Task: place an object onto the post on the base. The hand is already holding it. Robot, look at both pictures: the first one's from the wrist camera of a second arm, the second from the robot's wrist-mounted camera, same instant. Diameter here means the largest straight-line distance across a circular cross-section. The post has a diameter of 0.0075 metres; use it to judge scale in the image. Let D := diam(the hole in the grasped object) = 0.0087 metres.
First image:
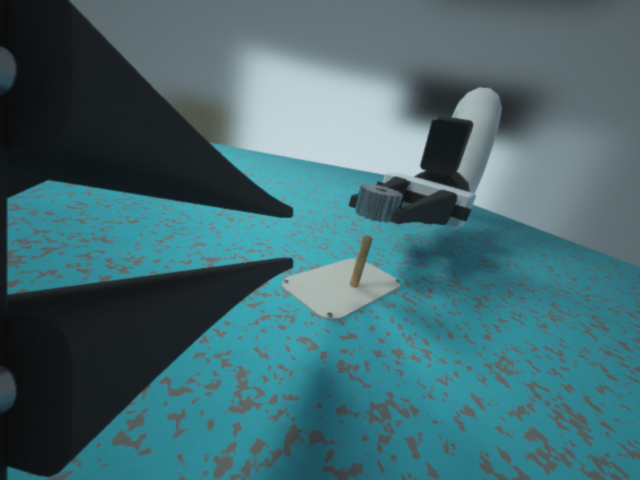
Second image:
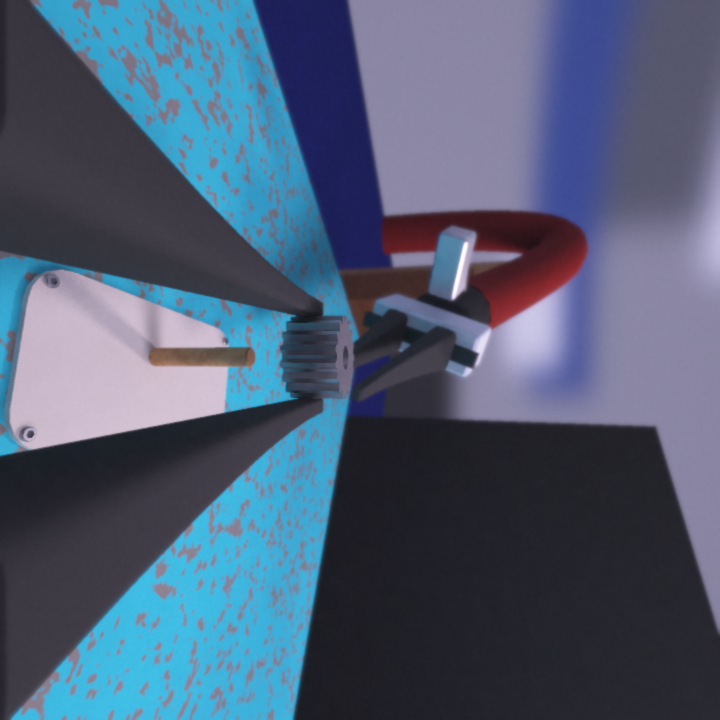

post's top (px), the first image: (368, 237)
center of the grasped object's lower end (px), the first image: (374, 215)
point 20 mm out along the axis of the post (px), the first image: (375, 211)
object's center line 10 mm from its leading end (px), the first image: (378, 202)
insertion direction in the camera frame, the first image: [-0.21, 0.91, 0.36]
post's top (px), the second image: (251, 356)
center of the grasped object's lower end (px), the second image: (295, 357)
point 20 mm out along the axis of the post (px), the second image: (301, 356)
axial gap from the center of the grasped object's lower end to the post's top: 17.5 mm
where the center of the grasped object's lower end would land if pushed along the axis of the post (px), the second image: (251, 357)
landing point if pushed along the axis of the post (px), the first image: (368, 237)

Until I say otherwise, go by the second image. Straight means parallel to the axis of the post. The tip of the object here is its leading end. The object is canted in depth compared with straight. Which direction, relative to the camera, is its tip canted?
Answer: Toward the camera

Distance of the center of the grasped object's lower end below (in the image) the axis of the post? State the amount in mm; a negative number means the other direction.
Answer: +0.1
